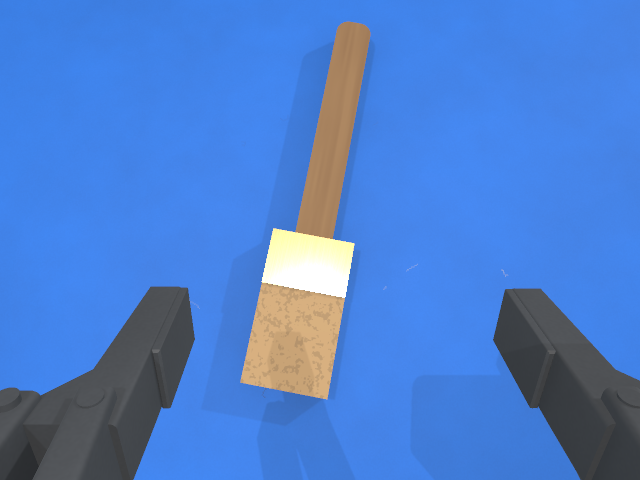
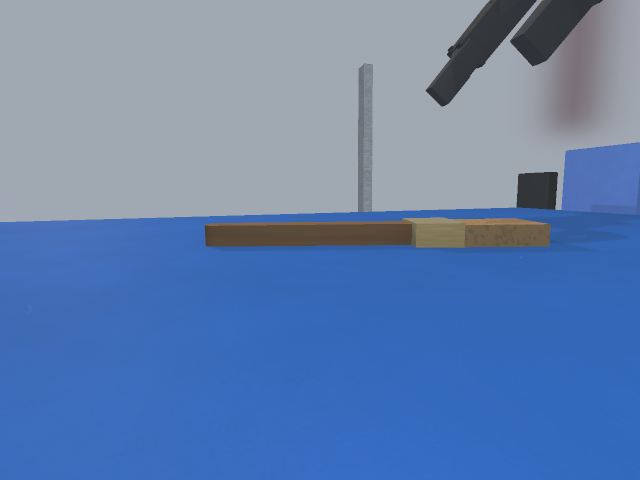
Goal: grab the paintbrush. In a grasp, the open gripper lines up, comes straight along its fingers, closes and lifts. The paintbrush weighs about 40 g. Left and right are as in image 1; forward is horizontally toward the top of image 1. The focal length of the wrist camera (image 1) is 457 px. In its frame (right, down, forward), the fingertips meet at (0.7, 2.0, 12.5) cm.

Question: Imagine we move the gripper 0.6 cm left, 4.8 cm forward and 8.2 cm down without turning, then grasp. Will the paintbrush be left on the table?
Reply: No
